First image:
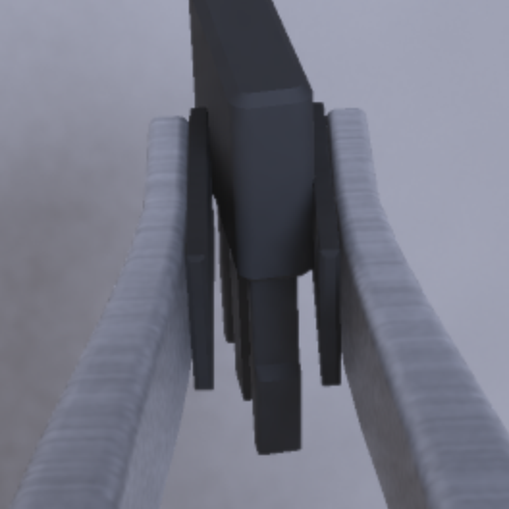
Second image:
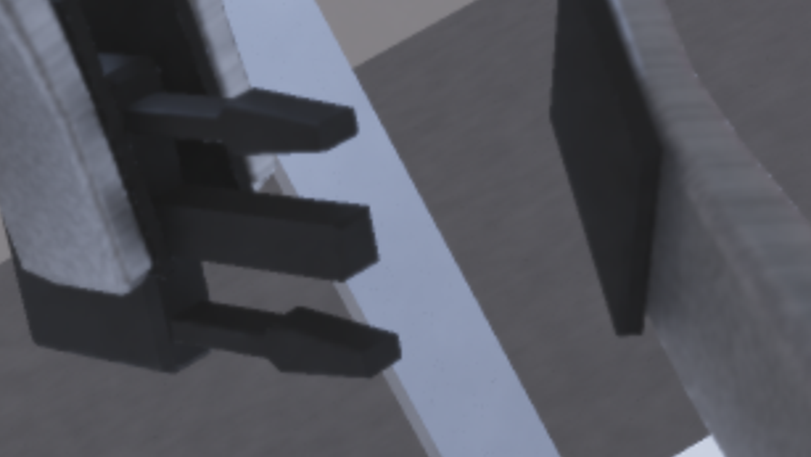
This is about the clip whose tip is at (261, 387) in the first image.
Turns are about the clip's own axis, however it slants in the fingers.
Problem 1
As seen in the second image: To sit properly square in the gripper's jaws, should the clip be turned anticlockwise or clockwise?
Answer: anticlockwise
